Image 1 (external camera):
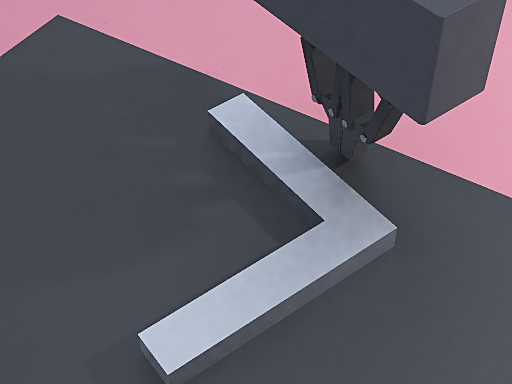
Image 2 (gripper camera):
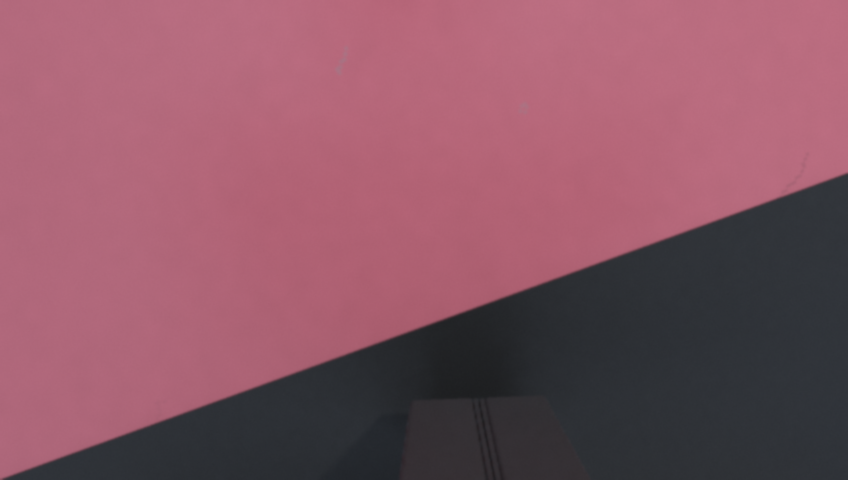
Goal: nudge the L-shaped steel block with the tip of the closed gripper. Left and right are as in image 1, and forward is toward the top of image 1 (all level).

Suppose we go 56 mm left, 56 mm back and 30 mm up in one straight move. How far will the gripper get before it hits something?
About 22 mm
